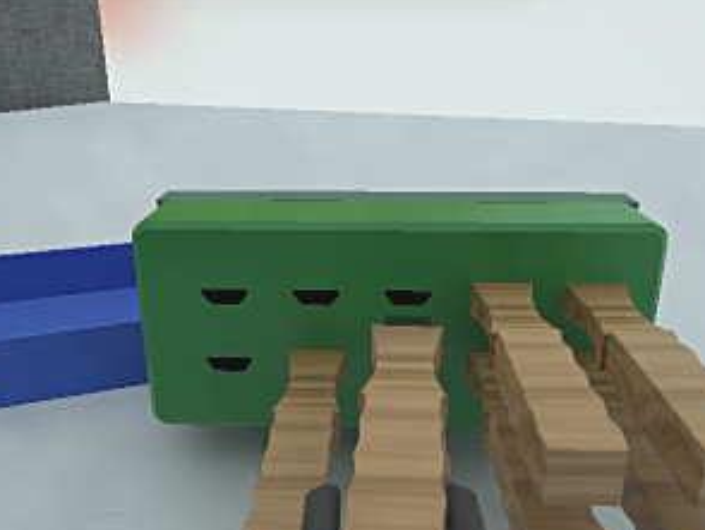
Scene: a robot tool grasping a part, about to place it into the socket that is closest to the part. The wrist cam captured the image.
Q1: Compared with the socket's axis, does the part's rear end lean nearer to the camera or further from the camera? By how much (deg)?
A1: nearer, 1.3°

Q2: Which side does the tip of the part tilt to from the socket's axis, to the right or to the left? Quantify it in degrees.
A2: right, 3.3°

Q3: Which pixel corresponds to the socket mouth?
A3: [408, 298]

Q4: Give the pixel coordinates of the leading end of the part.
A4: [408, 321]

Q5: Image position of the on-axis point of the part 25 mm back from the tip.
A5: [405, 372]

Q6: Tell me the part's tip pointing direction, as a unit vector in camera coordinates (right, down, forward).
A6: [0.09, -0.36, 0.93]

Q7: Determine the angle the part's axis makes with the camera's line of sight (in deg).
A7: 20.2°

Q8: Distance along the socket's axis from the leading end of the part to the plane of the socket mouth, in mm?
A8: 13.9 mm

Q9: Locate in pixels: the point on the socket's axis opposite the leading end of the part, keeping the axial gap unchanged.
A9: [410, 321]

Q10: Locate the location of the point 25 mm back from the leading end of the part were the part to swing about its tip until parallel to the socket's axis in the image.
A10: [413, 374]

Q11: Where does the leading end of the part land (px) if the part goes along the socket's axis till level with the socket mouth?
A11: [405, 298]

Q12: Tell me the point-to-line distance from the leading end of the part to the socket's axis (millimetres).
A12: 0.5 mm

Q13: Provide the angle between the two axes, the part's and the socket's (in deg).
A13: 3.6°
